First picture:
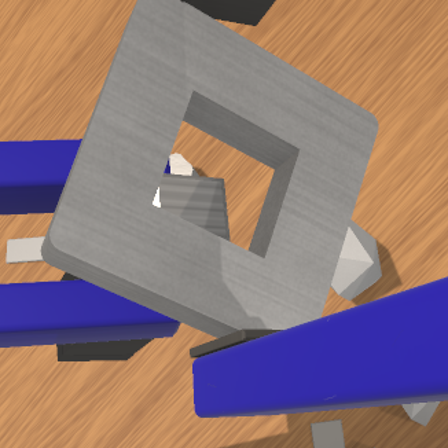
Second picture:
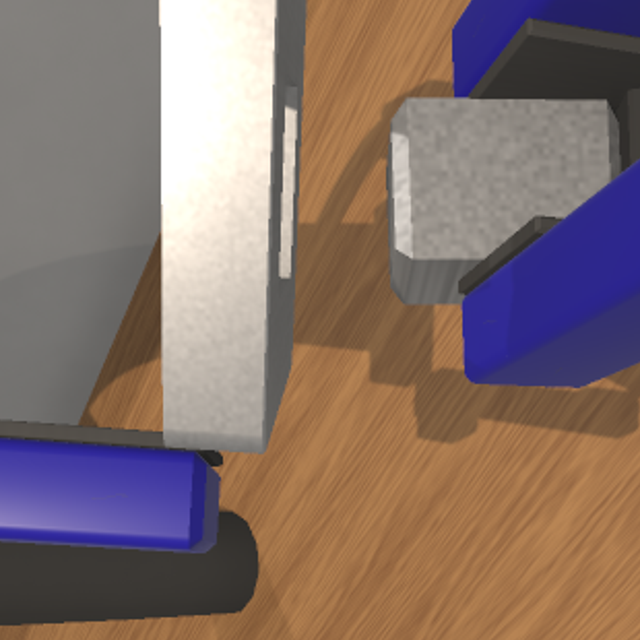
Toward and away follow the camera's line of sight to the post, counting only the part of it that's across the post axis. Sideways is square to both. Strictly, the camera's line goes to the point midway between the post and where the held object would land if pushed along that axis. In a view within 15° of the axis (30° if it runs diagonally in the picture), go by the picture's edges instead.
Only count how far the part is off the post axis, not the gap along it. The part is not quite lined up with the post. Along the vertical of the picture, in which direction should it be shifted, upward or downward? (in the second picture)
Downward

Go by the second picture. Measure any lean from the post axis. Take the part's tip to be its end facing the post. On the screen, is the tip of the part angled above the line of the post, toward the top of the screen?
No

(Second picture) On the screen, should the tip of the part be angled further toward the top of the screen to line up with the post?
Yes

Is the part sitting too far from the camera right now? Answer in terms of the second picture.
No
